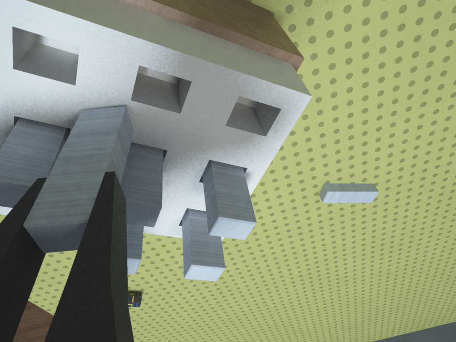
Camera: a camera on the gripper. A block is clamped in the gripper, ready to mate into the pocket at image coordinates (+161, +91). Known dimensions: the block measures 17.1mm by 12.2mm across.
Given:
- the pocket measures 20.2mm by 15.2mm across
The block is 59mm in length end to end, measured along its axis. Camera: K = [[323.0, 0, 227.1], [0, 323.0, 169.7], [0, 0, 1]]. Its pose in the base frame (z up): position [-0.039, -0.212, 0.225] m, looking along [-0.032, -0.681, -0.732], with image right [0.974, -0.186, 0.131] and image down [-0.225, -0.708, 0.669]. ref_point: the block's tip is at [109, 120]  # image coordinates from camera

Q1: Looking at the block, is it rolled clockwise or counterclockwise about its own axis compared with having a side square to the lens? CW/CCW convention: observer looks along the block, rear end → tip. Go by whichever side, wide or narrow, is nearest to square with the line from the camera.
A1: counterclockwise
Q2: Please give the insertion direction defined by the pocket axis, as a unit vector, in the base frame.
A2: [0.00, 0.00, -1.00]
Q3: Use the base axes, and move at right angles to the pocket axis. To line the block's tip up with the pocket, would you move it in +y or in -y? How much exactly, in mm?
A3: +y, 6.7 mm
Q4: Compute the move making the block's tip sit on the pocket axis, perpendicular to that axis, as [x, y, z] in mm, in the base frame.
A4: [23.9, 6.7, 0.0]
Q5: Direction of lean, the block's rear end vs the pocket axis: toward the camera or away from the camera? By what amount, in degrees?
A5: 0°
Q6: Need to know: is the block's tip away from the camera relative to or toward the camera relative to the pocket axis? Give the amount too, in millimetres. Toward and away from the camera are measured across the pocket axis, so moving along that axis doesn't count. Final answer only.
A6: away, 17.4 mm
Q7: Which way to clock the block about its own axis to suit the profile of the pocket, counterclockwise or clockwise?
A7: clockwise
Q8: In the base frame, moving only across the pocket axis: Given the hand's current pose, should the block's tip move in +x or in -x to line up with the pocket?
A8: +x
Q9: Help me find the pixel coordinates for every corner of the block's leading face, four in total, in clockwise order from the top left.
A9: [84, 110], [125, 106], [132, 129], [93, 133]
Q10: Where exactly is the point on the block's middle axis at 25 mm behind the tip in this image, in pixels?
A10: [94, 159]
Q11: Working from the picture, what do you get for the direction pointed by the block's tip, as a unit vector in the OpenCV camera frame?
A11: [-0.07, -0.66, 0.75]
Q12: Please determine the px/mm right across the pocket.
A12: 2.6
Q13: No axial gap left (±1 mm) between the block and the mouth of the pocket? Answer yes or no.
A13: yes
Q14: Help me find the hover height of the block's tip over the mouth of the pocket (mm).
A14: 0.7 mm
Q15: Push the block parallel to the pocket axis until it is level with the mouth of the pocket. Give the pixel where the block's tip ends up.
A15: [109, 119]
